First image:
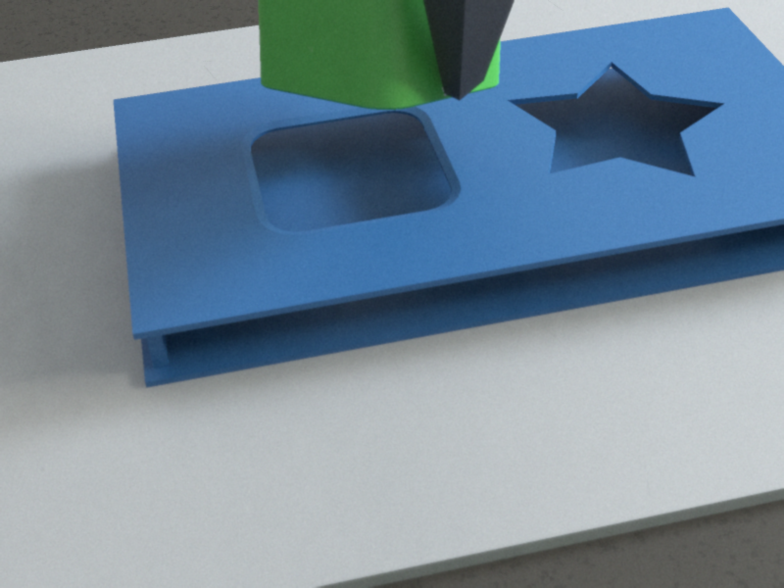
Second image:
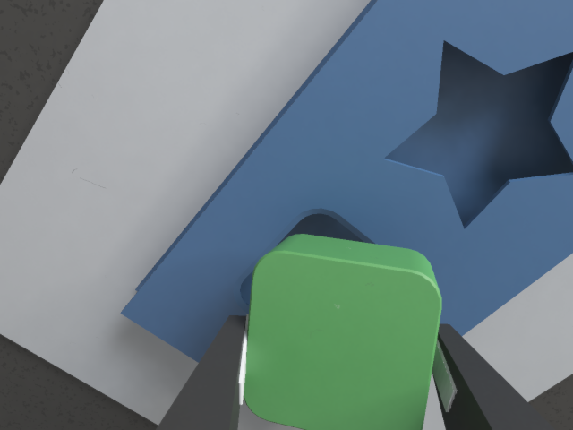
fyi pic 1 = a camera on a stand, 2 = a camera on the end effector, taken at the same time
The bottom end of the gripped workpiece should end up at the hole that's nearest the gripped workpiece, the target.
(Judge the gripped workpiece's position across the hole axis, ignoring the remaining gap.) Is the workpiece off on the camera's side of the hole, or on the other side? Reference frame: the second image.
the camera's side

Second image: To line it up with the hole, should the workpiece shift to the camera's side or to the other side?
the other side

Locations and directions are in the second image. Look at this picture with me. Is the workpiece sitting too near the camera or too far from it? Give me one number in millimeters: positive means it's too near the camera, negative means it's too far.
+6 mm

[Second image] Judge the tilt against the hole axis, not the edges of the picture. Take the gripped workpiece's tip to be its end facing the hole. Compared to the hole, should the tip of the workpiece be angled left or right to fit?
Left.

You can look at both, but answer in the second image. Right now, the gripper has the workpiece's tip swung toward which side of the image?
Right

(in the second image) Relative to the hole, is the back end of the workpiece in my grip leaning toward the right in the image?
No

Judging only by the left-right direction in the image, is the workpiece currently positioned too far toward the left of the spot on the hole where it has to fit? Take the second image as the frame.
No

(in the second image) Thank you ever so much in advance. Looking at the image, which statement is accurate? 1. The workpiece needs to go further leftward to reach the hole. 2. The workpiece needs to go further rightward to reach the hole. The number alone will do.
1

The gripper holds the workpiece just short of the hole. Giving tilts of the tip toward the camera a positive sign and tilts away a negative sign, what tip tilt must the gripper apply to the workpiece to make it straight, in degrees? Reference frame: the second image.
+18°
